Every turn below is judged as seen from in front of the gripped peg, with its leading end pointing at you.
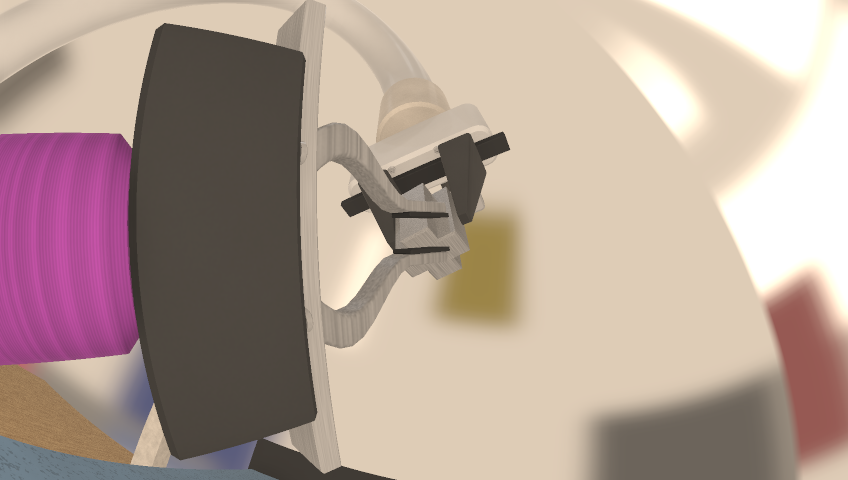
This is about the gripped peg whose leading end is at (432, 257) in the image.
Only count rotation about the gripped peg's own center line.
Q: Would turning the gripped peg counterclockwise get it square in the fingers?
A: no
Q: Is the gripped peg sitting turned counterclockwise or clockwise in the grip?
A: counterclockwise
